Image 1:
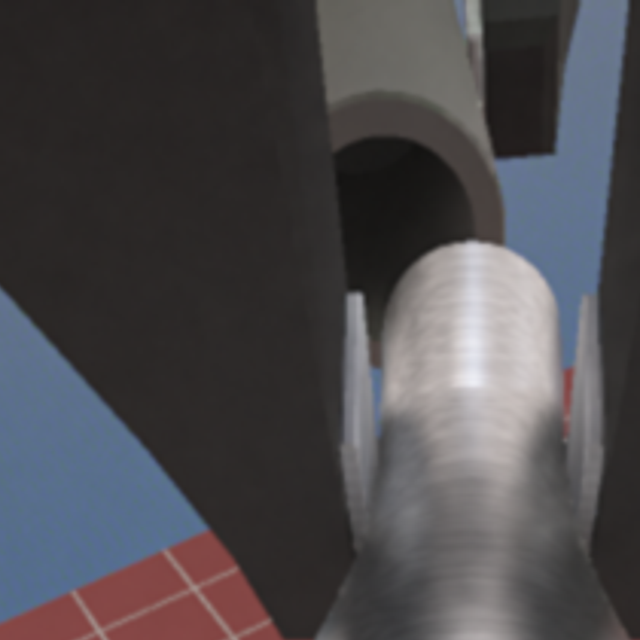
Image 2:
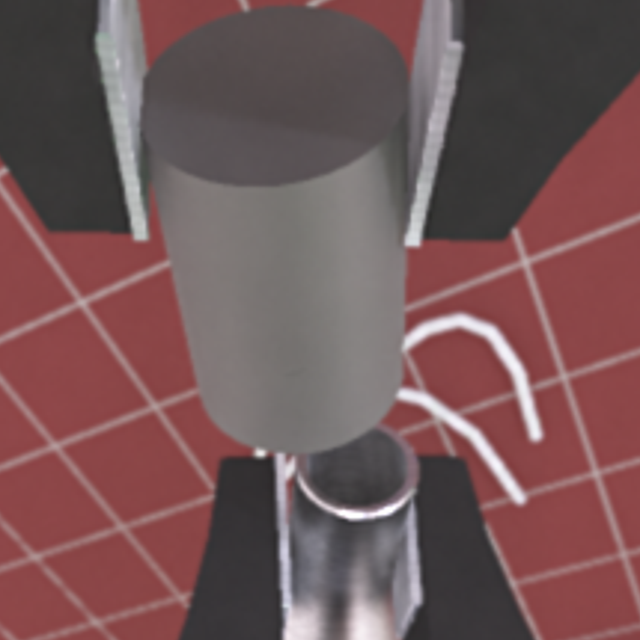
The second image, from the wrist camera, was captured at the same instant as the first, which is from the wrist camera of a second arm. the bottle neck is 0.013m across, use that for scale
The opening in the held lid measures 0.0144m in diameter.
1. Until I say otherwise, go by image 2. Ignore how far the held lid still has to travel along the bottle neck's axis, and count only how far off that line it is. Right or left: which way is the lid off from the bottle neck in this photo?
It's off to the left.
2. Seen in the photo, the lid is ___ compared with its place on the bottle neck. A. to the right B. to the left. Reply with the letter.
B
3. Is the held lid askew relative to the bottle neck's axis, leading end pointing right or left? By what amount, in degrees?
Right, 8 degrees
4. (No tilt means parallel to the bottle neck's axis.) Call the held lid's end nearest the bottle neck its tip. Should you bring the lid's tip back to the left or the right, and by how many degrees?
The left, 8°
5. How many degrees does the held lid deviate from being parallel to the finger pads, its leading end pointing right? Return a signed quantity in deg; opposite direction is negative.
6
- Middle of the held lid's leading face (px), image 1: [385, 246]
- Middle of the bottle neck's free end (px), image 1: [472, 338]
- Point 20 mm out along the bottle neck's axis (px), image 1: [472, 168]
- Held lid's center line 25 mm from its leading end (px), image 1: [352, 64]
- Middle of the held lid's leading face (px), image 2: [300, 374]
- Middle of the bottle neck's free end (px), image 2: [357, 464]
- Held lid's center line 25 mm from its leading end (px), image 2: [274, 124]
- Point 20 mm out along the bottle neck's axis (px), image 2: [385, 317]
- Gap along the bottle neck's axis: 12 mm
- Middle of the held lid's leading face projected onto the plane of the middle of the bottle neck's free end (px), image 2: [292, 457]
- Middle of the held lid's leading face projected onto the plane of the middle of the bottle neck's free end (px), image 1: [380, 351]
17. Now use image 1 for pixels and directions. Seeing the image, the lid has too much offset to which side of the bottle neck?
The left
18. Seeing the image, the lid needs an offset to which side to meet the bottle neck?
The right
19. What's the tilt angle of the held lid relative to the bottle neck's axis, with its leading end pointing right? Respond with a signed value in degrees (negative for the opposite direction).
8
